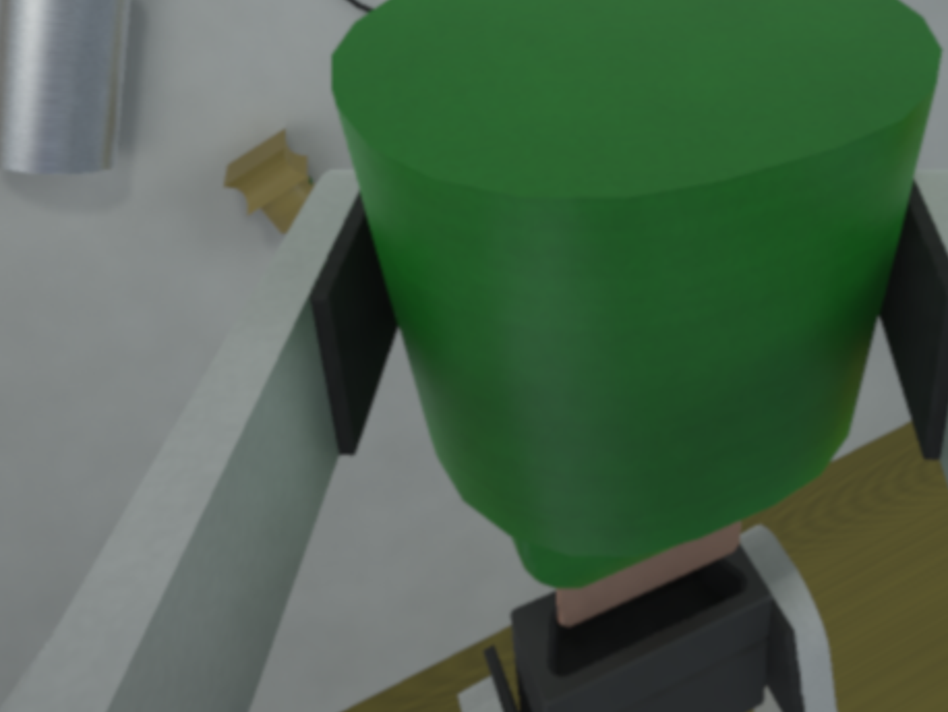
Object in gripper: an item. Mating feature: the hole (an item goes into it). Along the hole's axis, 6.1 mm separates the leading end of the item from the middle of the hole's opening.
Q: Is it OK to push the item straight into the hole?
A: Yes. It's lined up and straight, so guide it straight in.
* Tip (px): x=643, y=567
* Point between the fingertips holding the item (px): x=639, y=209
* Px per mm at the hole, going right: 7.7
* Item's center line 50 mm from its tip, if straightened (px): x=640, y=250
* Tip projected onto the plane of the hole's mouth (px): x=643, y=599
